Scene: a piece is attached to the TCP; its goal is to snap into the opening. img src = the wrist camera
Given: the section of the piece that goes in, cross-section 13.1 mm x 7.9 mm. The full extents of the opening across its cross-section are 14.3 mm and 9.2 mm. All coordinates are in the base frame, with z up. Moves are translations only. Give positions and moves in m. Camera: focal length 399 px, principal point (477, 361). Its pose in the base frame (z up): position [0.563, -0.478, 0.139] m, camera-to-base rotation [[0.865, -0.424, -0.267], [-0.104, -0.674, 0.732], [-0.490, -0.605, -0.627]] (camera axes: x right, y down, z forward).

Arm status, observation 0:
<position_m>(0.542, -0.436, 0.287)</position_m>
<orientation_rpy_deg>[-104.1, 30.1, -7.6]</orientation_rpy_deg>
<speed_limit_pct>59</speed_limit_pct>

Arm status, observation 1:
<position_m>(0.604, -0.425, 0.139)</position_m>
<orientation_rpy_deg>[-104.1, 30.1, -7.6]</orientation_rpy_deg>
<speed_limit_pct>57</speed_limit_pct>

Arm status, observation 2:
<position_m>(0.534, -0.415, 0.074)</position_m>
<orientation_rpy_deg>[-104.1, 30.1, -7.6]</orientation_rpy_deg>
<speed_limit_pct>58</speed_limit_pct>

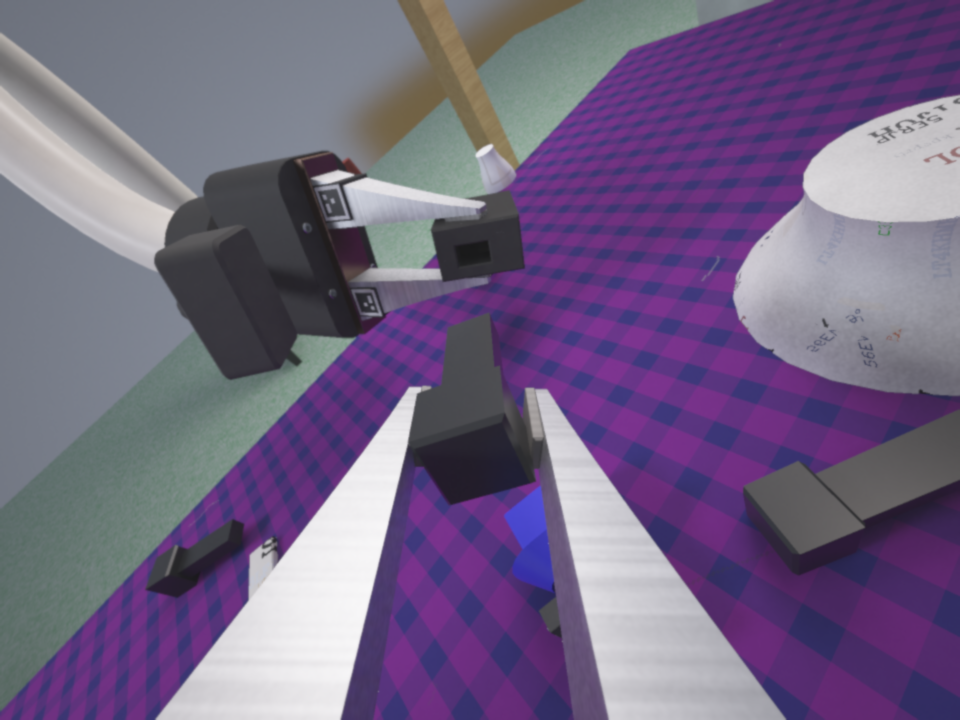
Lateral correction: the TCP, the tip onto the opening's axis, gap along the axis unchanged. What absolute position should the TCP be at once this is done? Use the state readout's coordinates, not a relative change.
(0.535, -0.414, 0.077)

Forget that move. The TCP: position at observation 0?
(0.542, -0.436, 0.287)

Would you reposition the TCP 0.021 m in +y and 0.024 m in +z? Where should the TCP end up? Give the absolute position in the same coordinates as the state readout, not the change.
(0.534, -0.394, 0.098)
